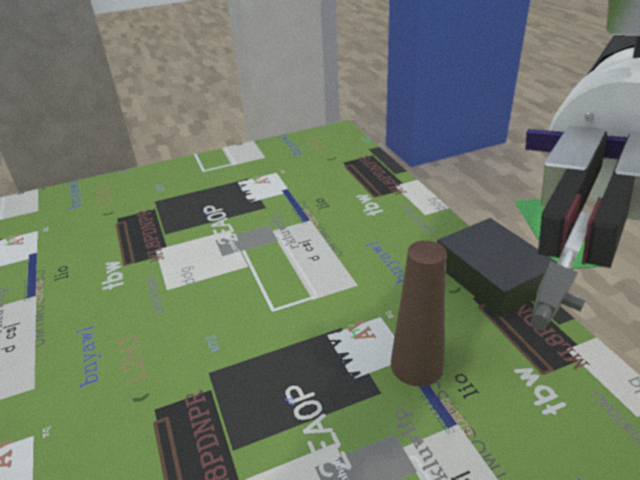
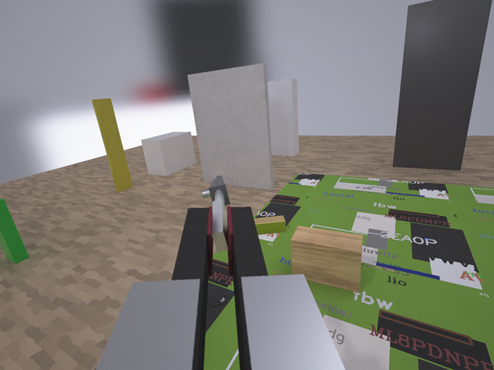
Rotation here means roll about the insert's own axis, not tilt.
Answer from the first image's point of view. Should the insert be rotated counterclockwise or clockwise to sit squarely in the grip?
counterclockwise

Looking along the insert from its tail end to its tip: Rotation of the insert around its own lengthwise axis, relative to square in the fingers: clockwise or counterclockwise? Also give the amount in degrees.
13 deg counterclockwise

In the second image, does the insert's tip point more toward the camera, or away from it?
away

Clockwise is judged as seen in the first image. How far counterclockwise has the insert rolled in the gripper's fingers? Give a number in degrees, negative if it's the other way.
-13

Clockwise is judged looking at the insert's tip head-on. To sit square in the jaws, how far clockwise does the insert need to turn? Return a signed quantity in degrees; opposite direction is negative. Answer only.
-13
